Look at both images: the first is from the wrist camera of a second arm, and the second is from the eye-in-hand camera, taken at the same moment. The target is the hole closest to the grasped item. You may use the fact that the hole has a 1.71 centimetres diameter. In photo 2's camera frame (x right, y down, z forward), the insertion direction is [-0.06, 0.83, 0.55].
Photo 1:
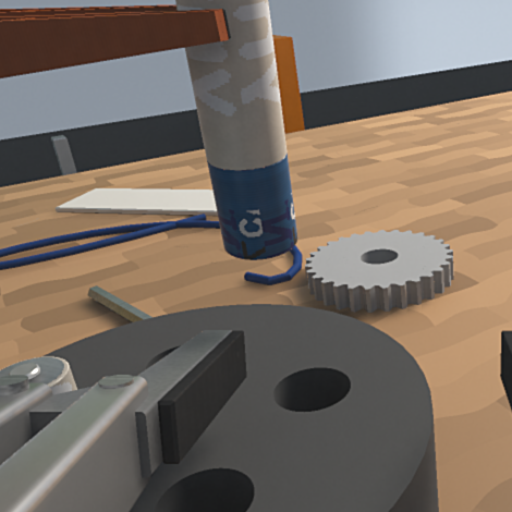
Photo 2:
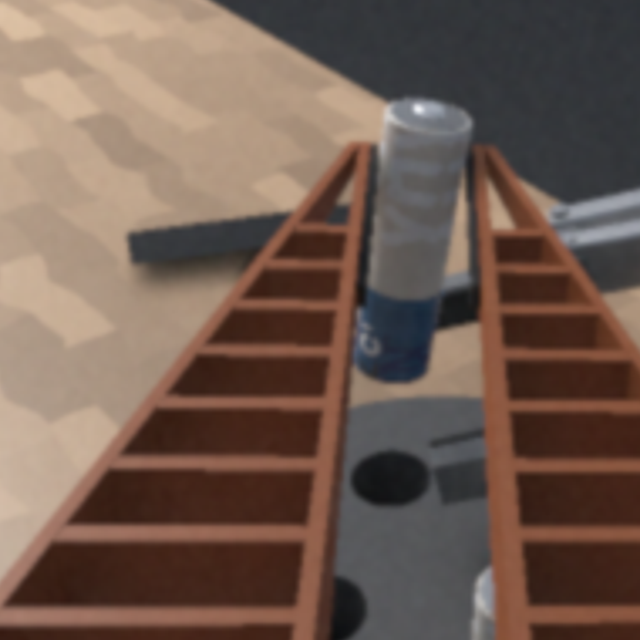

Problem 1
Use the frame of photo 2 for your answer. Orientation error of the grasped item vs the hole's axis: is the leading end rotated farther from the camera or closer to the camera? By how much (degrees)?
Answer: 3 degrees closer
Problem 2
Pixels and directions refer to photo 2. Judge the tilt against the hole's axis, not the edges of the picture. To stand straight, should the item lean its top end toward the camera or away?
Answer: toward
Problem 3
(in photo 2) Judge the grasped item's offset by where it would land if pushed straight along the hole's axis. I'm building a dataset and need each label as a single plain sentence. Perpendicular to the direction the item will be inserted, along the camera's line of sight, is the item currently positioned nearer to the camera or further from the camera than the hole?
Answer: It is positioned nearer to the camera.
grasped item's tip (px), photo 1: [261, 243]
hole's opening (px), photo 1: [312, 388]
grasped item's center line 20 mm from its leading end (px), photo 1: [245, 146]
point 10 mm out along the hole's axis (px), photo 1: [306, 349]
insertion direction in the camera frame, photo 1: [0.05, 0.89, 0.44]
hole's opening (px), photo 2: [391, 478]
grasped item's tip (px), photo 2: [391, 363]
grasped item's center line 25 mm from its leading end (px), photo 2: [408, 247]
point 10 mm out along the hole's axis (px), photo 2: [391, 442]
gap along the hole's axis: 3.48 cm
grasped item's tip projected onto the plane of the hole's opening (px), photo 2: [390, 497]
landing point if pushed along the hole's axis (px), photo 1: [287, 389]
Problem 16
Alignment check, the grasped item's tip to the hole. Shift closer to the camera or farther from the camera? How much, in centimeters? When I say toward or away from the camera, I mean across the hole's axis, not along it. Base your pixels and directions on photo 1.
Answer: 0.16 cm closer
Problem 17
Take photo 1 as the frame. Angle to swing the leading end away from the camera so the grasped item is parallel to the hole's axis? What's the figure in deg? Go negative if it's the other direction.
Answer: -8
